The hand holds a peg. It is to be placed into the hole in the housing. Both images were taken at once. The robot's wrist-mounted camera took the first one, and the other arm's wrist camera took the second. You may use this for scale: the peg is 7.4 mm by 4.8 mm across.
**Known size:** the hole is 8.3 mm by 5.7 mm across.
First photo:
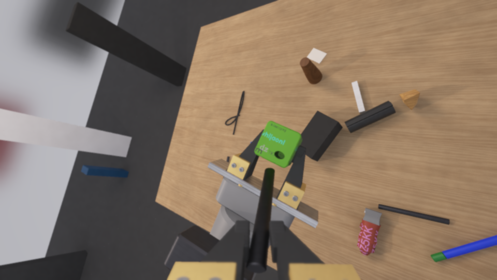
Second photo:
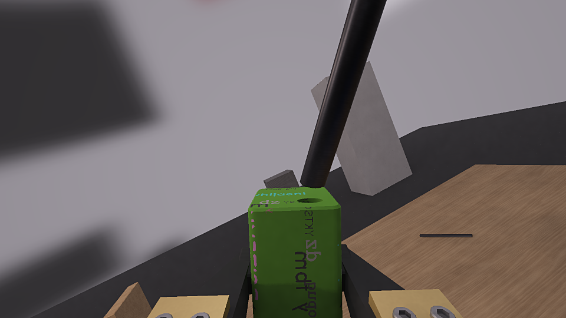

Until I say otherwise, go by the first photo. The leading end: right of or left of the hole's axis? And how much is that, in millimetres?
Left, 6 mm
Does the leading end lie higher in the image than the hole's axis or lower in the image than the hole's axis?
Lower
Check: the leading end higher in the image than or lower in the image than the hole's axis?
Lower
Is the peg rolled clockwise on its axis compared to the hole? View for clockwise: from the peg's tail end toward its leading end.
No
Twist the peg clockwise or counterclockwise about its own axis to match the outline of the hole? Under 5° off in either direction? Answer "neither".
Clockwise
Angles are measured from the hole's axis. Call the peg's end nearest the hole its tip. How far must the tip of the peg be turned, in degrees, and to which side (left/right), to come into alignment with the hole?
6 degrees, right
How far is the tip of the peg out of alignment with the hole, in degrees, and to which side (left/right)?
6 degrees, left
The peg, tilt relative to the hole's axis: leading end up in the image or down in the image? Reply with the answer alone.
Up
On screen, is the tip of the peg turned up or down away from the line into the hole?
up
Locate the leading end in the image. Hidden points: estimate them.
(269, 170)
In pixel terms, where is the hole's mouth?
(279, 155)
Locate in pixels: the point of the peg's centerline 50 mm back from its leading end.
(263, 215)
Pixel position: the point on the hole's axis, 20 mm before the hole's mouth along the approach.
(275, 155)
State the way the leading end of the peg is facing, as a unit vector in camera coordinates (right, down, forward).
[0.16, -0.30, 0.94]
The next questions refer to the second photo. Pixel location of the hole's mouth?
(309, 200)
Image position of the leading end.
(312, 184)
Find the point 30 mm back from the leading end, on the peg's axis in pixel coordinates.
(348, 65)
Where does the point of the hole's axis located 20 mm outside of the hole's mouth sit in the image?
(308, 138)
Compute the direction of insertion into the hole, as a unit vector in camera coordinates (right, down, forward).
[0.03, 1.00, 0.08]
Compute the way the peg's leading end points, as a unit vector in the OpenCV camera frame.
[-0.22, 0.90, 0.37]
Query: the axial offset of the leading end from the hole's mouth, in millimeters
8 mm
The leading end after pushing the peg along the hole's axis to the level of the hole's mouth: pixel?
(312, 212)
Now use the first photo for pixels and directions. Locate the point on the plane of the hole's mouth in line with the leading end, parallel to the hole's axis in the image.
(271, 169)
